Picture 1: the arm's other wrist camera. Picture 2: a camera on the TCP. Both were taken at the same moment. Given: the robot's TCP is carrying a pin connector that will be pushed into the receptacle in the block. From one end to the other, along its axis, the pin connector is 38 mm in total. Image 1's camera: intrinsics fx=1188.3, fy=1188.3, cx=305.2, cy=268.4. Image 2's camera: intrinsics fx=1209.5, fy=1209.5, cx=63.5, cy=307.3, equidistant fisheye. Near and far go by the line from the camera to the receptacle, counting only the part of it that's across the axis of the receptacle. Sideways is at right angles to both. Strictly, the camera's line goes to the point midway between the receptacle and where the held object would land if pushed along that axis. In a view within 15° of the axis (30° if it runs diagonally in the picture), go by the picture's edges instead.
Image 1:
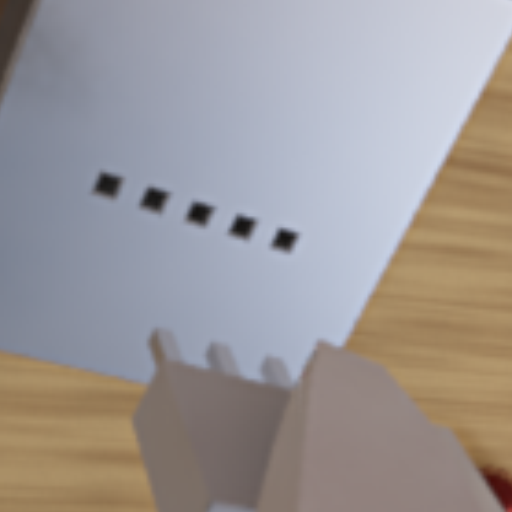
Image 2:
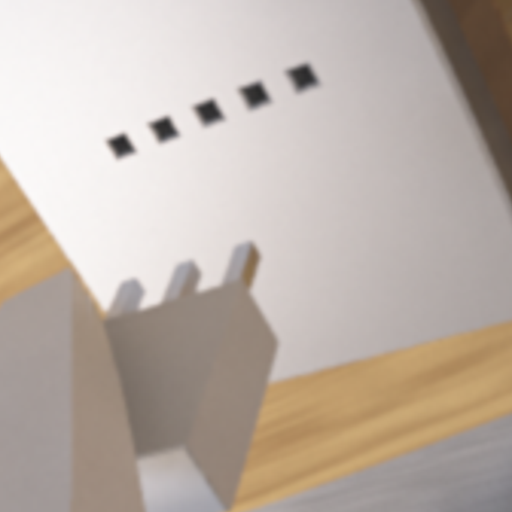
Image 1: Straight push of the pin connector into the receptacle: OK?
Yes. It's lined up and straight, so slide it straight in.
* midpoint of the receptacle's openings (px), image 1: [199, 214]
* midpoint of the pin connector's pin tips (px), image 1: [270, 364]
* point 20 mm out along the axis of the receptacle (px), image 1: [228, 274]
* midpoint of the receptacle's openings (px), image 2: [208, 113]
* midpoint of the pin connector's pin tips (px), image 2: [133, 286]
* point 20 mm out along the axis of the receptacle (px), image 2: [178, 183]
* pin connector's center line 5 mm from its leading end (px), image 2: [122, 311]
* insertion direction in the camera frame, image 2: [0.30, -0.61, 0.73]
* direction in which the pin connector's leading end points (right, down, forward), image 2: [0.31, -0.61, 0.73]
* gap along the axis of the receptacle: 43.8 mm
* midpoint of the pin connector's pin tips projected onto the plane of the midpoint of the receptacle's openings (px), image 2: [208, 112]
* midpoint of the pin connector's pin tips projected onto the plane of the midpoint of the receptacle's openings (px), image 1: [198, 214]

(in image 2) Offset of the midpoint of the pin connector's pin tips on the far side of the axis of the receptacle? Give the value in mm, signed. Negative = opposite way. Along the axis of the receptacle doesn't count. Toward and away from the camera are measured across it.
-0.2
